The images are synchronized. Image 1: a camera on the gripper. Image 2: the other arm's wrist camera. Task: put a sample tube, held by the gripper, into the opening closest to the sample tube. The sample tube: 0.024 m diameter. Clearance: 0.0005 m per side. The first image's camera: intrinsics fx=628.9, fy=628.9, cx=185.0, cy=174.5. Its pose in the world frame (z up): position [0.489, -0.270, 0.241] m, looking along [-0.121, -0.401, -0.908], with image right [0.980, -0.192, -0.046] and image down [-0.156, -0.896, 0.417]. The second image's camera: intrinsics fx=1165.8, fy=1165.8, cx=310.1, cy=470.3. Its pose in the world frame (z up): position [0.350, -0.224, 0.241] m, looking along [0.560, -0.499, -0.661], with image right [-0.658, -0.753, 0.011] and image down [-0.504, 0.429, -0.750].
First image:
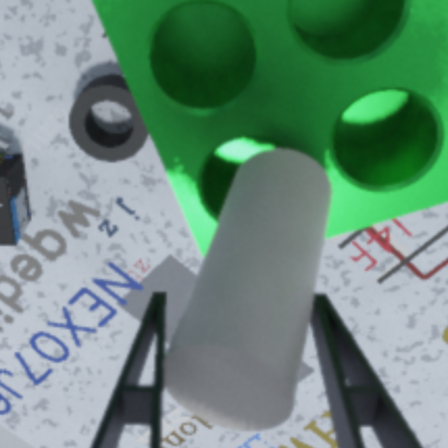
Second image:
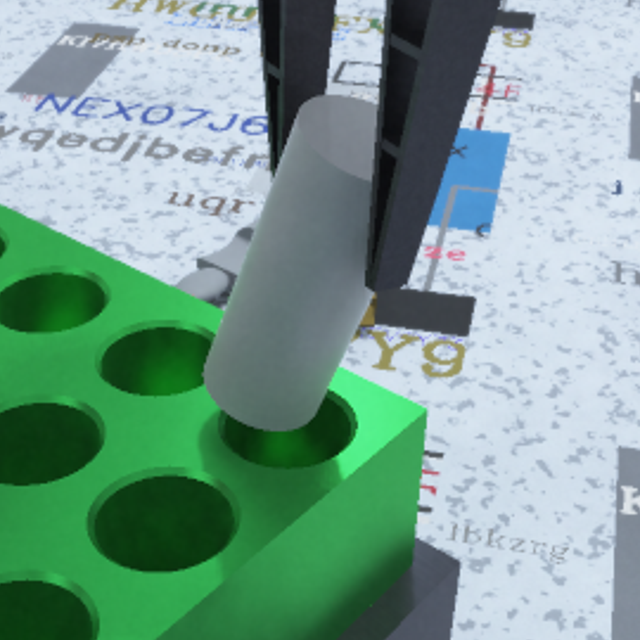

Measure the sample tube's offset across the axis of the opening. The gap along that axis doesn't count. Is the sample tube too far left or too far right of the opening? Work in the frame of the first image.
right
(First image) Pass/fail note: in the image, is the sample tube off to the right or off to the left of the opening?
Off to the right
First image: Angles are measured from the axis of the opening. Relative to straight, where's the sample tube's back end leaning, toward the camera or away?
It's leaning away from the camera.
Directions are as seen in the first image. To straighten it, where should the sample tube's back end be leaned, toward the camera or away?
It should be leaned toward the camera.
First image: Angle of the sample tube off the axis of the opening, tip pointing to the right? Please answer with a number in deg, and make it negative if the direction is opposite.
17
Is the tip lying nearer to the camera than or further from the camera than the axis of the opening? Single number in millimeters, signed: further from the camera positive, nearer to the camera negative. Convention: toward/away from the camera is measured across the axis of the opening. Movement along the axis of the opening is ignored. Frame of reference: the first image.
0
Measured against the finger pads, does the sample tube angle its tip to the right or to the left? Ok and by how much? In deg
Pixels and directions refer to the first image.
right, 17°
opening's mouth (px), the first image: [250, 185]
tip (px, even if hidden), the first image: [283, 186]
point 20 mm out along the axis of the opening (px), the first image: [254, 224]
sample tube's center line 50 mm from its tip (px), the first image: [237, 348]
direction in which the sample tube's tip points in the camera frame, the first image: [0.29, -0.59, 0.76]
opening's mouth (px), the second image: [287, 422]
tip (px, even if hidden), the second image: [260, 389]
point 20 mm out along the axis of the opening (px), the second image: [287, 338]
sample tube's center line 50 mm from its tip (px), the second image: [347, 184]
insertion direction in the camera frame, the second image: [-0.01, 0.75, 0.66]
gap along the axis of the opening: 4 mm
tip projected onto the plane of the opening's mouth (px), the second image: [260, 403]
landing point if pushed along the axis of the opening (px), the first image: [282, 180]
